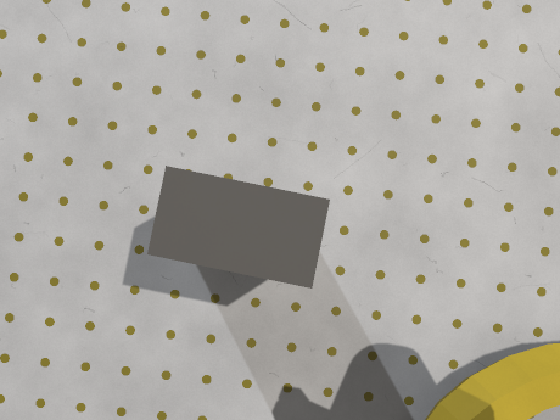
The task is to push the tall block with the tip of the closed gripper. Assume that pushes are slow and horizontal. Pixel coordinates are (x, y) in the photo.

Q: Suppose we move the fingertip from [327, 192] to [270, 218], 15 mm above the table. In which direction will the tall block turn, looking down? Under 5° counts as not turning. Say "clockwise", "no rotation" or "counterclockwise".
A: clockwise
